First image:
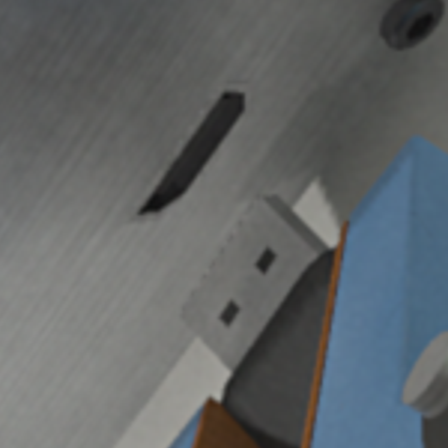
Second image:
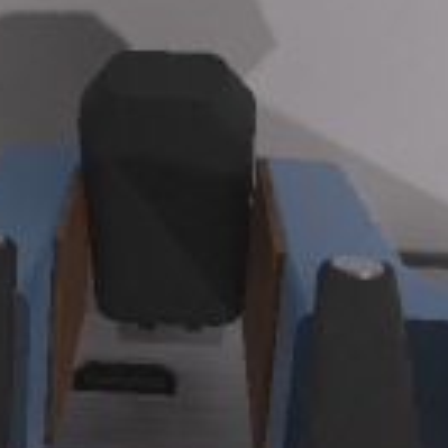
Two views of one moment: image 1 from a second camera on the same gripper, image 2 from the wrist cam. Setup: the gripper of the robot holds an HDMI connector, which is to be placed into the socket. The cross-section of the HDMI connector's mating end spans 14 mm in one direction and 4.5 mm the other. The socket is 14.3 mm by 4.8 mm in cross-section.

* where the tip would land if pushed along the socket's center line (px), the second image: (169, 356)
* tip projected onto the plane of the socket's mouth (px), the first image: (189, 202)

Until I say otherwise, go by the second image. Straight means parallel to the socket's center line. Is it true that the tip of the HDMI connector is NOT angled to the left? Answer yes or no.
yes

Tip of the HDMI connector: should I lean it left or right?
Left.
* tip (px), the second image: (171, 330)
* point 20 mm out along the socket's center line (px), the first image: (339, 317)

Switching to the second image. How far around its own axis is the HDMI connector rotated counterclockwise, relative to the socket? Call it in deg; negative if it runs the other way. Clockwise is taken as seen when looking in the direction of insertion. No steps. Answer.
-1
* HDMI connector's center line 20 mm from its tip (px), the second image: (170, 242)
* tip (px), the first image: (232, 253)
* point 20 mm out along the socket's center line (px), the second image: (126, 296)
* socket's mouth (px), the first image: (196, 153)
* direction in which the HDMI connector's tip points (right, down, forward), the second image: [0.05, 0.61, 0.79]

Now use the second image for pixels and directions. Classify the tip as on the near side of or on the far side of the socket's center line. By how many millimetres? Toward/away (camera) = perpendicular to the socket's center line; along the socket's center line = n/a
3.9 mm to the far side

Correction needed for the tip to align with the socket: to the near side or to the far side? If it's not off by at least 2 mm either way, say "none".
near side
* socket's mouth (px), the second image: (124, 377)
